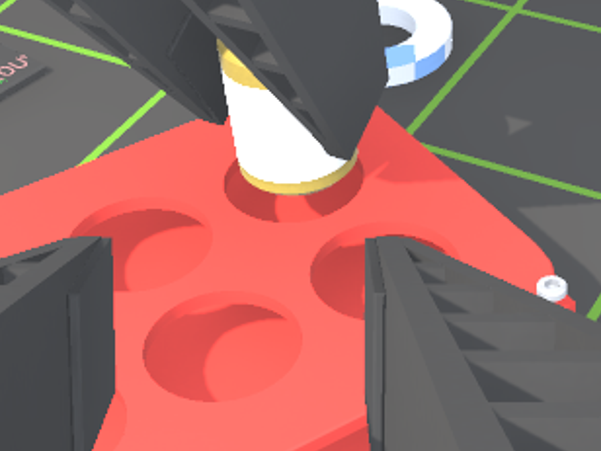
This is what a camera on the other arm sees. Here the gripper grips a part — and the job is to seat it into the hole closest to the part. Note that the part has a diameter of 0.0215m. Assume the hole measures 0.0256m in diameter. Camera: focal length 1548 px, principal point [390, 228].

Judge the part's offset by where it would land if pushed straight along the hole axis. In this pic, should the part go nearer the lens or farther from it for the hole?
Nearer
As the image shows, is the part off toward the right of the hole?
Yes
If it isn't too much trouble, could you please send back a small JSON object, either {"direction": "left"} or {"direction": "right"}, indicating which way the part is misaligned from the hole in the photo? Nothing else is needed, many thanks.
{"direction": "right"}
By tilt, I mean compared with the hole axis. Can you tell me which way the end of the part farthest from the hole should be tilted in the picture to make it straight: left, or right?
Right
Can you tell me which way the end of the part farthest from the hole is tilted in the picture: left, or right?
Left
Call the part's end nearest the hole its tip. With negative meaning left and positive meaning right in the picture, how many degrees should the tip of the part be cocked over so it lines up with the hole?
-2°
